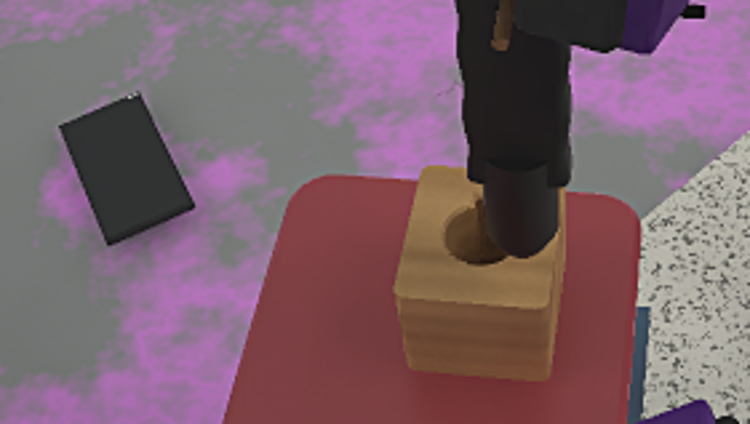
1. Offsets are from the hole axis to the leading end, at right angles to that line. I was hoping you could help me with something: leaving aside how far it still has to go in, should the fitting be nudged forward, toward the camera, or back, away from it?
back
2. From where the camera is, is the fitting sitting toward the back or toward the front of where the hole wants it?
front
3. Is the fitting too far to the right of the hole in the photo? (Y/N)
Y
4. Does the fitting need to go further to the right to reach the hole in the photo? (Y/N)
N
